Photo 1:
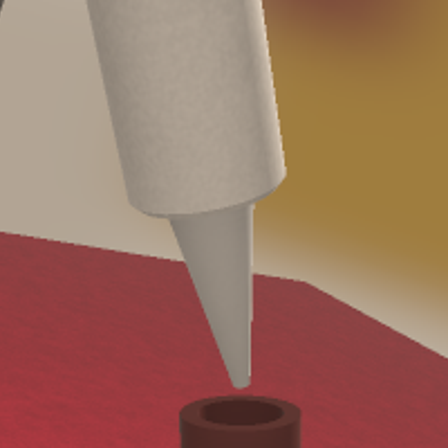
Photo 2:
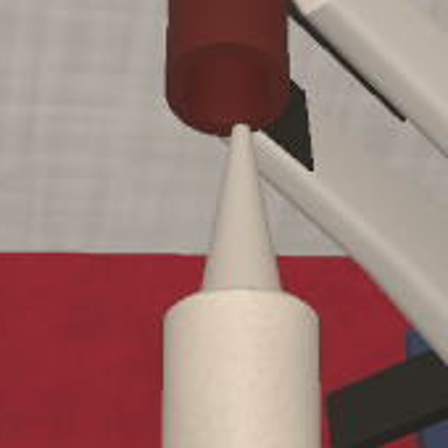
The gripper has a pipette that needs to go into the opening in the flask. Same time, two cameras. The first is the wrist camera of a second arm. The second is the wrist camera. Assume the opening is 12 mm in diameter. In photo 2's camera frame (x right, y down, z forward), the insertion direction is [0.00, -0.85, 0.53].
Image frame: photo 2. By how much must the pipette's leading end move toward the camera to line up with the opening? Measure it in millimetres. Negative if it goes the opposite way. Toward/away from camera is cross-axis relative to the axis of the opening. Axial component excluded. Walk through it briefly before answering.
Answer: Photo 2: leading end at (241, 128), opening at (227, 91)
Photo 1: leading end at (241, 383), opening at (240, 412)
Let g be the gap along the axis, d the offset away from photo 2's camera, and s the offset to the right in photo 2
s ≈ 1.8 mm
In photo 2 it looks 4.8 mm out along the axis: 0.68 g + 0.73 d = 4.8
In photo 1 it looks 3.8 mm out along the axis: 0.96 g - 0.23 d - 0.18 s = 3.8
Solving: g = 4.8 mm, d = 2.1 mm
Answer: 2.1

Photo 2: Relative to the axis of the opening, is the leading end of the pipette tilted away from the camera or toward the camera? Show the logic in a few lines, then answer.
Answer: If it were straight, the pipette would be seen about 45° from end-on
It's seen about 59° from end-on
Its tail end leans 59 - 45 = 14° away from the camera, so its leading end points toward the camera
Answer: Toward

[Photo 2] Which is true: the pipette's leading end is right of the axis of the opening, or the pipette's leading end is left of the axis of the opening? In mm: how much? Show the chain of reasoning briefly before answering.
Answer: Leading end at (241, 128), opening at (227, 91)
Gap along the axis ≈ 4.8 mm
Pushed straight in, it lands at (241, 103)
Its miss has a component of 13.7 px right
Scale that way ≈ 7.42 px/mm
Offset = 13.7 / 7.42 = 1.8 mm
Answer: Right, 1.8 mm
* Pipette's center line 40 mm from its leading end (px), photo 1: (189, 86)
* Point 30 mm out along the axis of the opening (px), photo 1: (241, 191)
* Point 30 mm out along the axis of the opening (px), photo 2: (226, 264)
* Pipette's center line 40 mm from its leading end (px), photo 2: (241, 411)
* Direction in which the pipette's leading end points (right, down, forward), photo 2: [0.00, -0.96, 0.29]
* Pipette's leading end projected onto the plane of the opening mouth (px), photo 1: (241, 418)

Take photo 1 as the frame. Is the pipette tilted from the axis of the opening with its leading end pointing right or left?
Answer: Right

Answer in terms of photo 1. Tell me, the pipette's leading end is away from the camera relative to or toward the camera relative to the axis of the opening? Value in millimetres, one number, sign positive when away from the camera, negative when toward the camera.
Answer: -2.8
